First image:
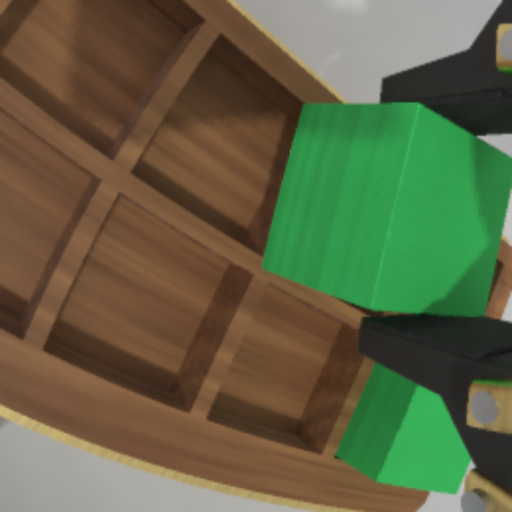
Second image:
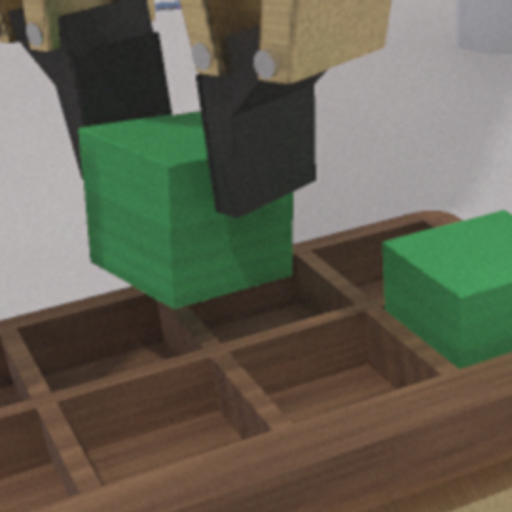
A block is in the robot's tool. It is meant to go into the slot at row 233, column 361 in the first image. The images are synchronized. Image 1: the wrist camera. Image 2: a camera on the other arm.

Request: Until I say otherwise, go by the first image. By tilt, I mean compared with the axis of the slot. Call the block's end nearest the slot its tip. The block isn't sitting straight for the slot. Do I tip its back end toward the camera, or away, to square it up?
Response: Toward
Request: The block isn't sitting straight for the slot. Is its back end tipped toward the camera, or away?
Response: Away
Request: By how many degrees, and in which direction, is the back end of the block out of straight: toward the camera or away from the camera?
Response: 7°, away from the camera
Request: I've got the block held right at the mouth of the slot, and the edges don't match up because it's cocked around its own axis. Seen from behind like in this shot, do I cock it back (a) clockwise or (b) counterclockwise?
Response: a
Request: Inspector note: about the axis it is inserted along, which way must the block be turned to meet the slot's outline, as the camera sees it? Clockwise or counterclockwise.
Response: clockwise
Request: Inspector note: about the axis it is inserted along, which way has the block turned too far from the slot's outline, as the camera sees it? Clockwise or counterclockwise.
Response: counterclockwise
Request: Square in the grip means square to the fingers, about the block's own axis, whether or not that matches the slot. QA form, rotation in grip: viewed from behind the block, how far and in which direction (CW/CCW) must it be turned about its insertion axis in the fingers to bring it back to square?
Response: 8° CCW
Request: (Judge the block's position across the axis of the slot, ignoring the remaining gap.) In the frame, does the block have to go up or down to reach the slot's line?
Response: It has to go down in the frame.
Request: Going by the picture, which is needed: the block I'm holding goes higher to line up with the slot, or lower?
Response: lower
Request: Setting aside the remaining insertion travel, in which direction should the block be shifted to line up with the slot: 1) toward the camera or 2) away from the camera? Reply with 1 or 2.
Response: 2
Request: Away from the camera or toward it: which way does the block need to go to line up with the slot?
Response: away
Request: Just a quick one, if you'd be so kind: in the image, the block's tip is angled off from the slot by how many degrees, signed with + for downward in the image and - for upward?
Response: -2°
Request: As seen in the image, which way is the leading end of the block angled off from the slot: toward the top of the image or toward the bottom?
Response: top
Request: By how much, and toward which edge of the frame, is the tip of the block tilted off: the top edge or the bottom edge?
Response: 2° toward the top edge
